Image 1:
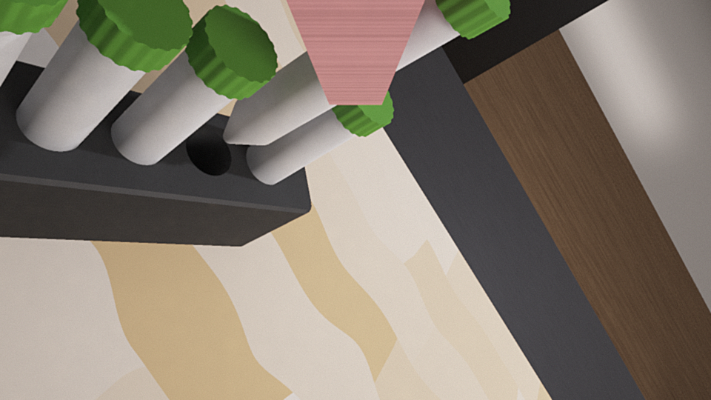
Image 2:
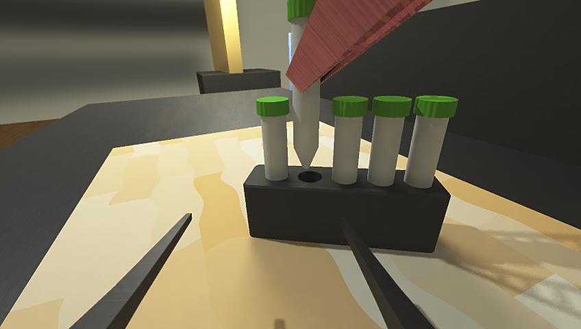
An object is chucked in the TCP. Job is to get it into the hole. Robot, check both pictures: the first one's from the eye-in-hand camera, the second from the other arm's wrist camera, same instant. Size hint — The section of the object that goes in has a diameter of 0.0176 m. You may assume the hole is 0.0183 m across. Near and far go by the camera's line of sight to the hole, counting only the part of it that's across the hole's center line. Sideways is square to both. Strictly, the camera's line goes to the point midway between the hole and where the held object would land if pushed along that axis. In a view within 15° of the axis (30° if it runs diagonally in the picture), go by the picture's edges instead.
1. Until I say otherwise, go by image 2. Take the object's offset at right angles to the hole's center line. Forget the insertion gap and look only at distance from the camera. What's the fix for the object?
Move it away from the camera.

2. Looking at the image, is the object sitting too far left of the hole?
Yes

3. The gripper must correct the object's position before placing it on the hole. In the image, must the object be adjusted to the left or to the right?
To the right

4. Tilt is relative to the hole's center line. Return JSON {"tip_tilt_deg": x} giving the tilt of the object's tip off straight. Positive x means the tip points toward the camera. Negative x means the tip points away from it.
{"tip_tilt_deg": 4}

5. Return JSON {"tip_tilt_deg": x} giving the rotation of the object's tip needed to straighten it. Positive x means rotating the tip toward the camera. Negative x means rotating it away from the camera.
{"tip_tilt_deg": -4}

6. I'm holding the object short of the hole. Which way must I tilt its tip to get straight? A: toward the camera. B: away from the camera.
B
